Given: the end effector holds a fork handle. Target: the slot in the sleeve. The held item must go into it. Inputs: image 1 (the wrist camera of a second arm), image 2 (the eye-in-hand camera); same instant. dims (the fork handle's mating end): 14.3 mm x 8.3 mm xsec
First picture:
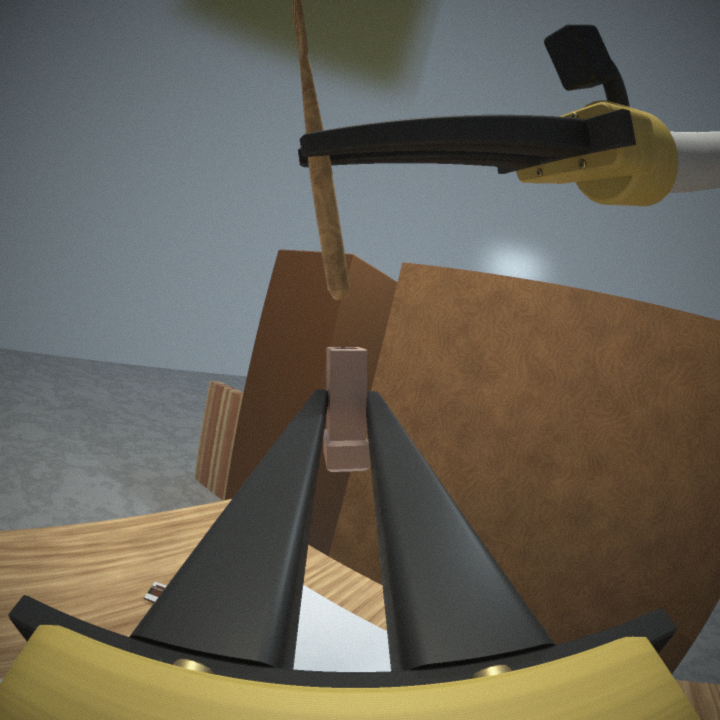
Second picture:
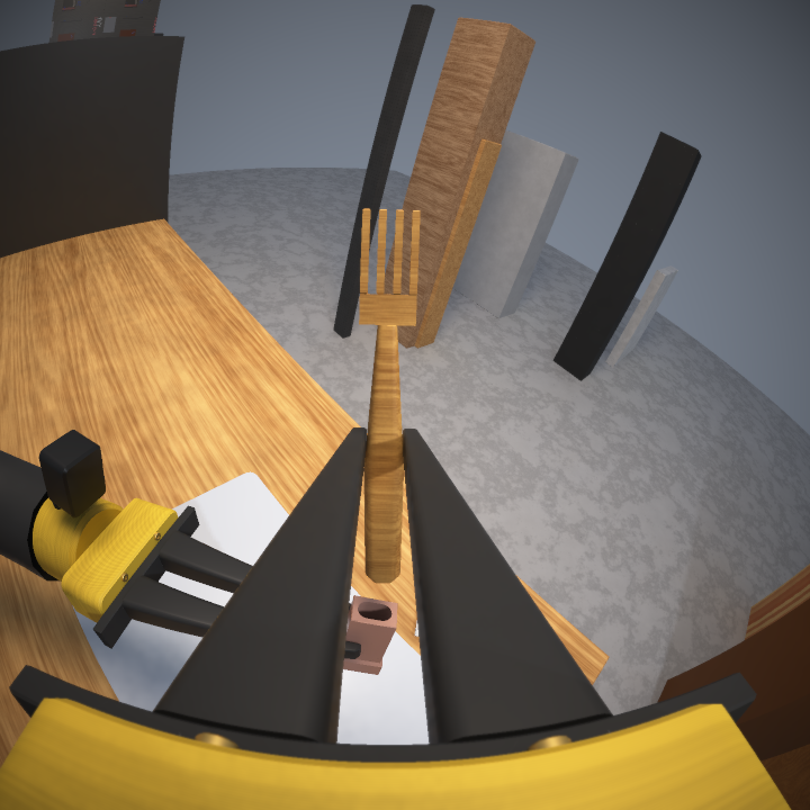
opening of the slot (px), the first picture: (345, 348)
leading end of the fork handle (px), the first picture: (340, 297)
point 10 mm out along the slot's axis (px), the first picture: (346, 323)
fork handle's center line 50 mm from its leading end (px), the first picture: (321, 175)
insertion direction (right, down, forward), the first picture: [-0.01, 1.00, 0.06]
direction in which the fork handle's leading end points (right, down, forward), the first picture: [0.14, 0.94, 0.30]
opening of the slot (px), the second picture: (374, 611)
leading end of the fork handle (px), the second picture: (382, 579)
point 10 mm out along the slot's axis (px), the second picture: (379, 598)
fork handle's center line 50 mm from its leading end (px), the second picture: (384, 472)
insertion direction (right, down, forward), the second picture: [-0.25, 0.87, 0.43]
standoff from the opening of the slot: 20.4 mm
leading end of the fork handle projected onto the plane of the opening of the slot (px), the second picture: (373, 606)
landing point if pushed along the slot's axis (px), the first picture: (339, 348)
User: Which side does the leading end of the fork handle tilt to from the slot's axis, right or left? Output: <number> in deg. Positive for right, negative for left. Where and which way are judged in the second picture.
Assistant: 14
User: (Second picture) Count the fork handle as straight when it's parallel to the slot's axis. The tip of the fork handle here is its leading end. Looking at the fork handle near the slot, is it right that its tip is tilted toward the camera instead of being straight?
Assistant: Yes
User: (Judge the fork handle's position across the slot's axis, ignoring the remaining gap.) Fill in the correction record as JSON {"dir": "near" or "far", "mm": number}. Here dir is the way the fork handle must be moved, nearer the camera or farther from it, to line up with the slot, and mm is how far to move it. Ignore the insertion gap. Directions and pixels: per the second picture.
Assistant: {"dir": "near", "mm": 2.3}
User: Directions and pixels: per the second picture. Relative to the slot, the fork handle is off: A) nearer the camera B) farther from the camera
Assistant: B
